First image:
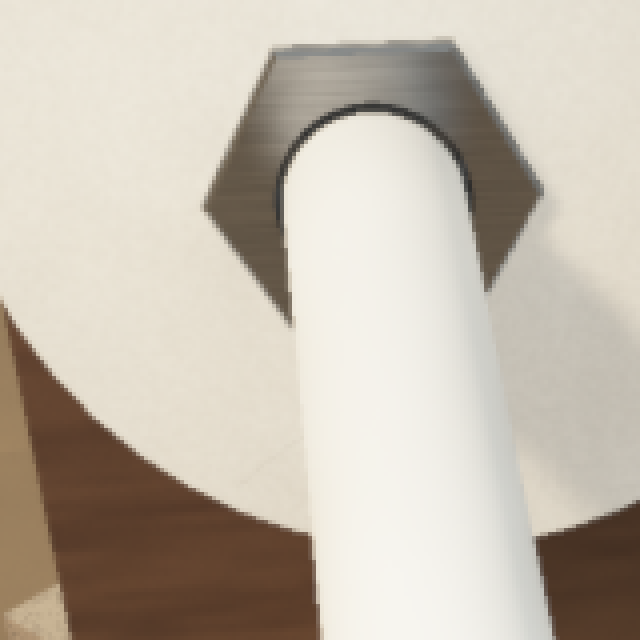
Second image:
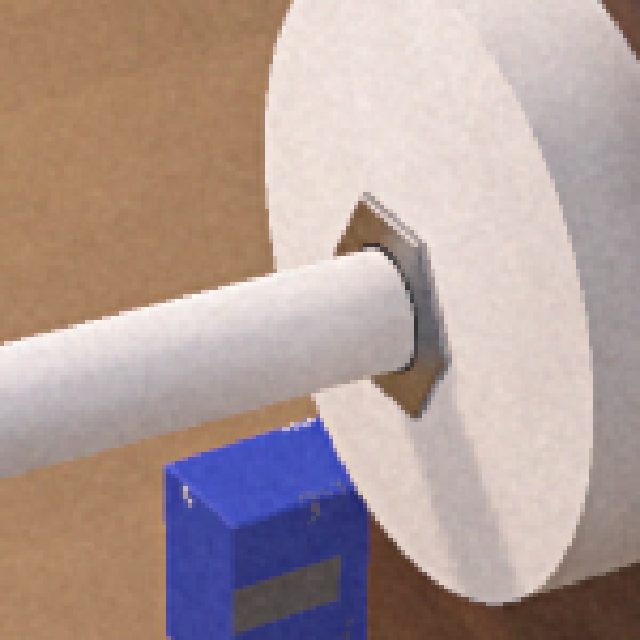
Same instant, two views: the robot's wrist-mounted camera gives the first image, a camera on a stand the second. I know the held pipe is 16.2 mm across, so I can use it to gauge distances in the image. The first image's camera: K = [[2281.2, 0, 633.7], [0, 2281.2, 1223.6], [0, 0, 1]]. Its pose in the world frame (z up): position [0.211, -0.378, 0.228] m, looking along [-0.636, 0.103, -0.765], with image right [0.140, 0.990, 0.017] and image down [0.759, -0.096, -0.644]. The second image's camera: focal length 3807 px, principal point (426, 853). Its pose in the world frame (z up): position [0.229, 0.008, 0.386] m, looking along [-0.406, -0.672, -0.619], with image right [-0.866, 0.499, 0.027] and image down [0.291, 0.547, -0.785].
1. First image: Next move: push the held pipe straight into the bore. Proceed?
Yes. It's lined up and straight, so guide it straight in.
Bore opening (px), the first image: (374, 203)
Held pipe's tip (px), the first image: (375, 205)
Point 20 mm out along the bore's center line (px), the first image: (391, 317)
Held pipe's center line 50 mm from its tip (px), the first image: (420, 521)
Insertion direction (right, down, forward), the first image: [-0.14, -0.76, 0.64]
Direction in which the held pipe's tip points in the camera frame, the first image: [-0.14, -0.76, 0.64]
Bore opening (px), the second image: (385, 308)
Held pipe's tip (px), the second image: (384, 309)
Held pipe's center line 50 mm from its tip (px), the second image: (40, 401)
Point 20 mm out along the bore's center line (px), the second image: (251, 344)
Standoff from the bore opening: 0.02 cm
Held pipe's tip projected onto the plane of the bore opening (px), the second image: (385, 309)
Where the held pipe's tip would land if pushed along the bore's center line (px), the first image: (374, 204)

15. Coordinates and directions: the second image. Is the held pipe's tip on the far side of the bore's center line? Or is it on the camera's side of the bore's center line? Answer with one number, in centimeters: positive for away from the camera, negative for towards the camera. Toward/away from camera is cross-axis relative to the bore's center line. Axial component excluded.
0.01
